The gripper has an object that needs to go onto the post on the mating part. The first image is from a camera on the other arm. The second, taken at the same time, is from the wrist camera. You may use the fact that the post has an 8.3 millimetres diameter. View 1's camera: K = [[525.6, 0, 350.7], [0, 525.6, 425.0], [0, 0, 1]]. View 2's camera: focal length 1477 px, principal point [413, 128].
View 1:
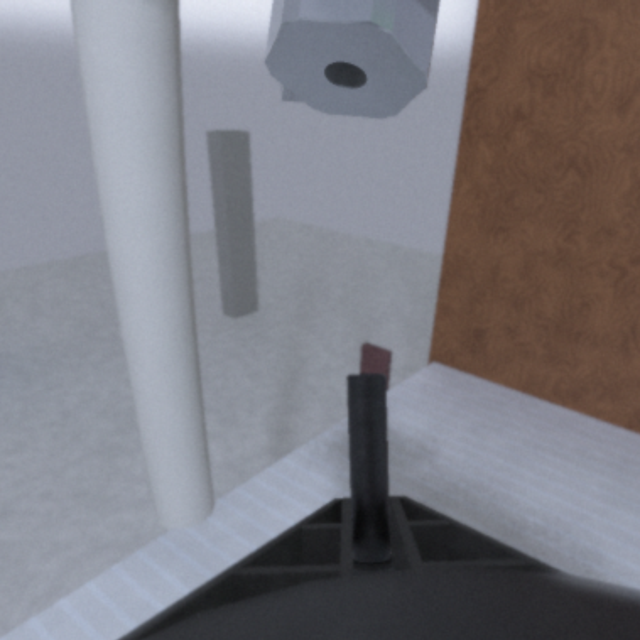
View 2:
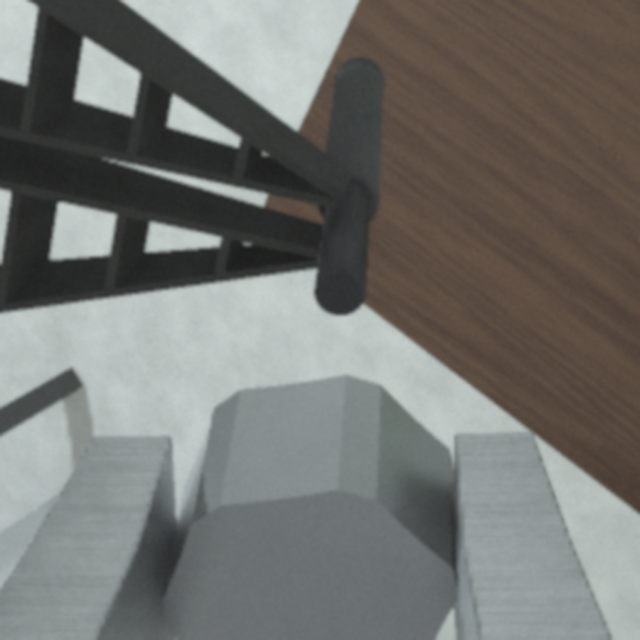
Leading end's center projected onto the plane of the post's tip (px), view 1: [354, 373]
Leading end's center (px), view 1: [345, 76]
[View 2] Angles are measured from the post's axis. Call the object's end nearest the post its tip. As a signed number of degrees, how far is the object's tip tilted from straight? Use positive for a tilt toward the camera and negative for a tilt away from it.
+10°
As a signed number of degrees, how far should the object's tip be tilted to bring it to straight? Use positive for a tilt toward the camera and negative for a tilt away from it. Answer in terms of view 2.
-10°
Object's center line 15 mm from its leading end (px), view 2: [311, 572]
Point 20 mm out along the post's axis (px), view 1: [363, 275]
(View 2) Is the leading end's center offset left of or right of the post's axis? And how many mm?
0 mm
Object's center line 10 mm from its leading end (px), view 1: [353, 23]
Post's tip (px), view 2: [339, 293]
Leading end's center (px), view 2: [319, 478]
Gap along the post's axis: 58 mm
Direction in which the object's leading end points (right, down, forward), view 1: [-0.15, 0.99, 0.05]
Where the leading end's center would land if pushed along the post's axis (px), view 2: [339, 279]
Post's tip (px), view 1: [366, 373]
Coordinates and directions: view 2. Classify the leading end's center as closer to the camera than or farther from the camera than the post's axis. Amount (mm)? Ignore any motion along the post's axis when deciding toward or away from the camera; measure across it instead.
Closer, 2 mm
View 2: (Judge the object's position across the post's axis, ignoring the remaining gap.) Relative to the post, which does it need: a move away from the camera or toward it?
away
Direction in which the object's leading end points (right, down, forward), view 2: [0.00, -0.48, 0.88]
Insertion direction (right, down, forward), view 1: [0.03, 1.00, 0.08]
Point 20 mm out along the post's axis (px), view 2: [334, 351]
